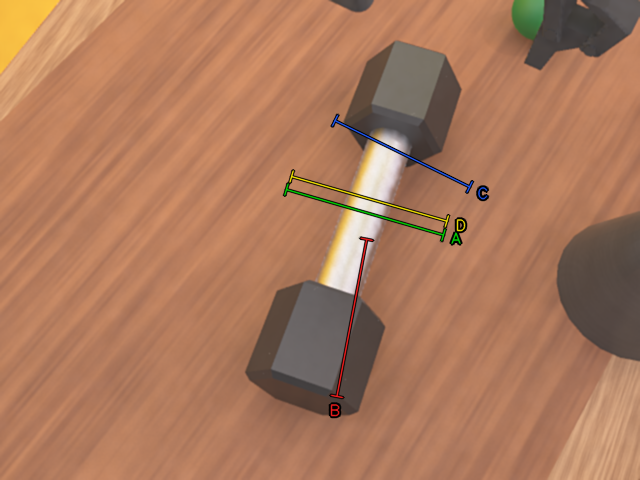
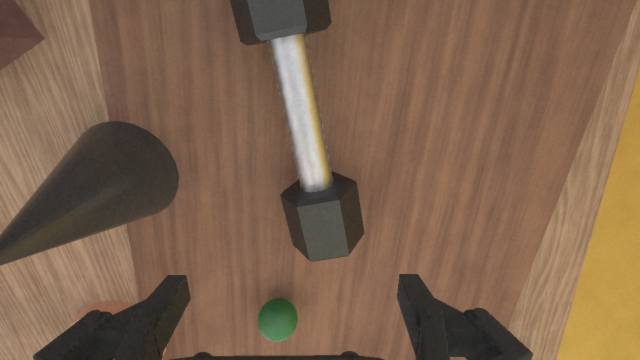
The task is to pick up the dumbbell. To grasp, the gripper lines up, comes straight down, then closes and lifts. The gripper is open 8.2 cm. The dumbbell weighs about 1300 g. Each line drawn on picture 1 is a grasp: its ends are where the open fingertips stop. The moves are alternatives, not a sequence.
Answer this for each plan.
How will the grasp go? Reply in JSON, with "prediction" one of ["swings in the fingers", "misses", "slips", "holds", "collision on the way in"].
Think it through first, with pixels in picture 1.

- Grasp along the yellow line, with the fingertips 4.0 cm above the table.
Open fingertips: (291, 176) and (446, 221)
Way in: clear.
Between the pads: nothing. They close 0.4 cm short of it.
Answer: {"prediction": "misses"}

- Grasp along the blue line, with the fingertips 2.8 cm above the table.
Open fingertips: (335, 120) and (469, 186)
Way in: clear.
The fingers overlap it by 2.1 cm from their tips.
They meet a corner or a slope.
That's too steep for friction to hold.
Answer: {"prediction": "slips"}
